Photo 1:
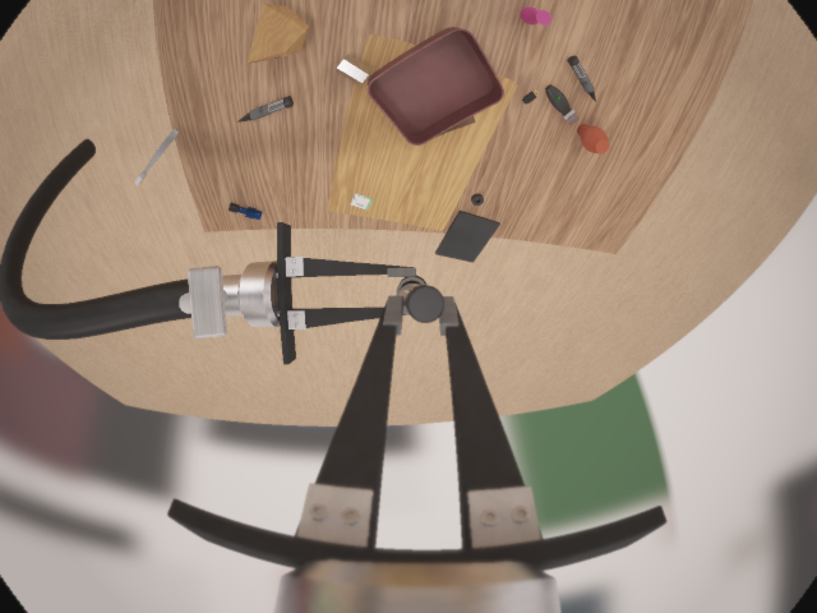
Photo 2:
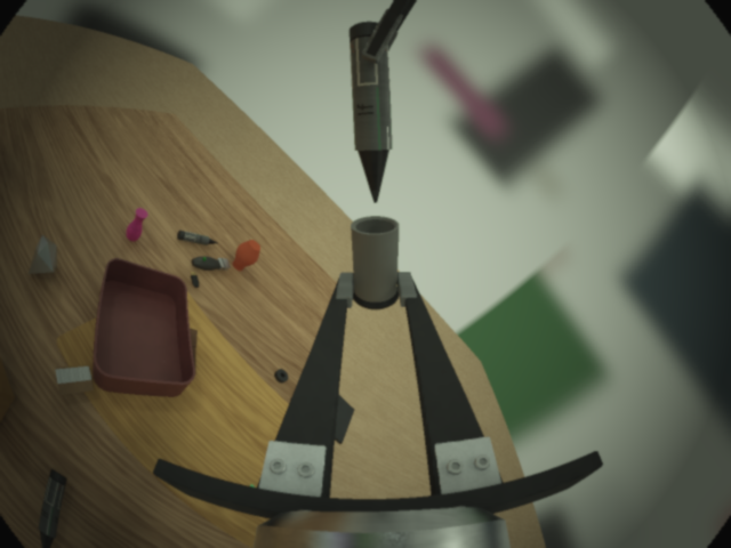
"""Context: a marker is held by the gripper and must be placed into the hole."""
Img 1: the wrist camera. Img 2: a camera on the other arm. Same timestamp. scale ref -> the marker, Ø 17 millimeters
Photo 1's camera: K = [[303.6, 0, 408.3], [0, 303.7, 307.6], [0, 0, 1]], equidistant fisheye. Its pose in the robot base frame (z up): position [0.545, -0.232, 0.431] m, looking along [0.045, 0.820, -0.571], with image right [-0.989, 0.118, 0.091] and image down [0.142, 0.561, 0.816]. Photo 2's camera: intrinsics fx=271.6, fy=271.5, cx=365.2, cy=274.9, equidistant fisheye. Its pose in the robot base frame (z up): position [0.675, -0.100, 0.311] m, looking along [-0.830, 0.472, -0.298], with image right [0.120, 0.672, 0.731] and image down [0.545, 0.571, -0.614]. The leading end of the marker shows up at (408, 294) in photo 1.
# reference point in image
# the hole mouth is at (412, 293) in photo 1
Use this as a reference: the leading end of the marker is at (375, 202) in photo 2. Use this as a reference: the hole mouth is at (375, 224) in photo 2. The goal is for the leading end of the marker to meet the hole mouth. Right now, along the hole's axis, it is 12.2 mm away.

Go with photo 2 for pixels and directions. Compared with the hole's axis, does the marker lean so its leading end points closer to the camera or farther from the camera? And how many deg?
closer, 7°
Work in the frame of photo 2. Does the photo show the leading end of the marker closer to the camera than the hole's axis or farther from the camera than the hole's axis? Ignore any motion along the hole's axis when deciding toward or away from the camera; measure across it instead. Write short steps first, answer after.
Leading end at (375, 202), hole at (375, 224)
Gap along the axis ≈ 12.2 mm
Pushed straight in, it lands at (375, 226)
Its miss has a component of 1.9 px closer to the camera
Scale that way ≈ 0.79 px/mm
Offset = 1.9 / 0.79 = 2.4 mm
Answer: closer
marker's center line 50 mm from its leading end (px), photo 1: (416, 299)
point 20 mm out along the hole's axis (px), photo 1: (411, 295)
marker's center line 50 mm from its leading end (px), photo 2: (371, 96)
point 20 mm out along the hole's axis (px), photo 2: (374, 185)
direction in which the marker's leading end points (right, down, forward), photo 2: [0.04, 0.89, 0.45]
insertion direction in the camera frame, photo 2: [0.03, 0.83, 0.55]
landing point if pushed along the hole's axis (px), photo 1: (408, 293)
